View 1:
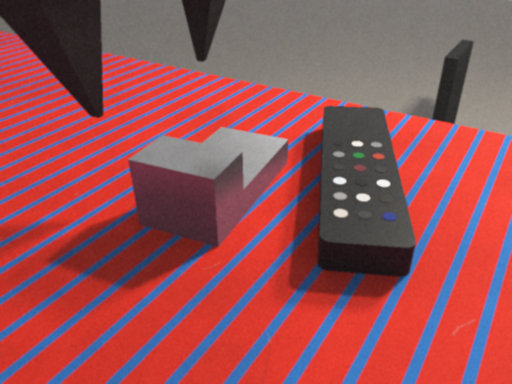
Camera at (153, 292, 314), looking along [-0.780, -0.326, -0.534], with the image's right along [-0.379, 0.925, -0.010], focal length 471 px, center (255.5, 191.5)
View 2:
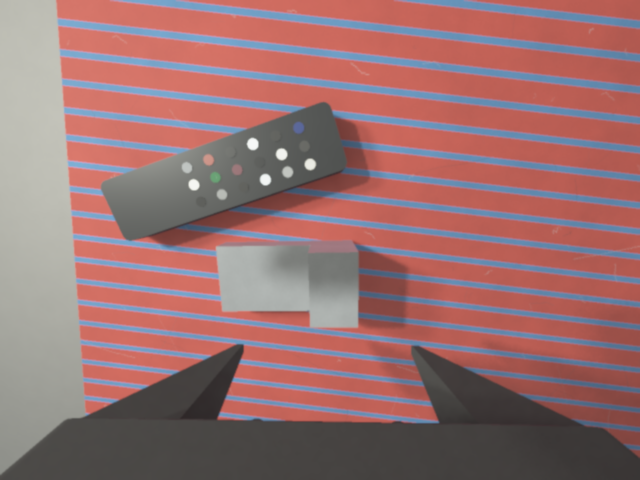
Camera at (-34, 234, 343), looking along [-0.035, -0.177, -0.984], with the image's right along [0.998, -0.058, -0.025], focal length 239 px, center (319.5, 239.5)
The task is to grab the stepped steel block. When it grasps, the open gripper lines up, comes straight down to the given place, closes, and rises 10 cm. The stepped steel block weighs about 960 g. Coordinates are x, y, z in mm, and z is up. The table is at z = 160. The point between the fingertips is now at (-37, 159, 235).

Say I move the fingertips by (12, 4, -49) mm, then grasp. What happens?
It's held firmly, and lifts cleanly.

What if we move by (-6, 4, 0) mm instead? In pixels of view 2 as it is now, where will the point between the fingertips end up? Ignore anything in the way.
(314, 341)

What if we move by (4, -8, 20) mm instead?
(336, 394)
